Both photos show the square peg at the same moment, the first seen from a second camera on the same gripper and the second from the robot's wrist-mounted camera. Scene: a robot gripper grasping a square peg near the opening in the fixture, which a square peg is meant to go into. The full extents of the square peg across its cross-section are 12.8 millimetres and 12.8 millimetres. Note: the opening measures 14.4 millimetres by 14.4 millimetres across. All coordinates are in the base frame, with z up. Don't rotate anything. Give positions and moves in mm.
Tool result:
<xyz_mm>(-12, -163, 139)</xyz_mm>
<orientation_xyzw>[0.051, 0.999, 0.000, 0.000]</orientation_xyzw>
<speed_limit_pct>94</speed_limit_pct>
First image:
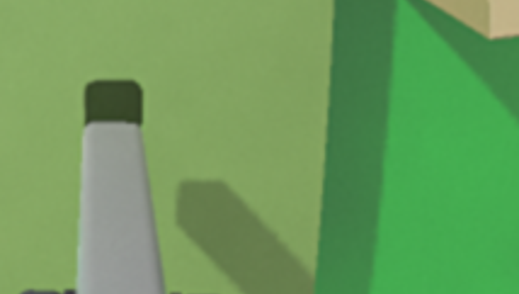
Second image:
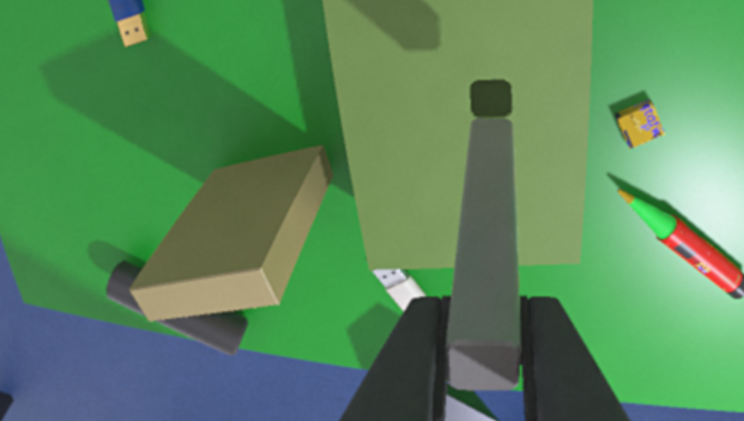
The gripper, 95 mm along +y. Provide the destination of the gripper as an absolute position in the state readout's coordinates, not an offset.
(-12, -68, 139)
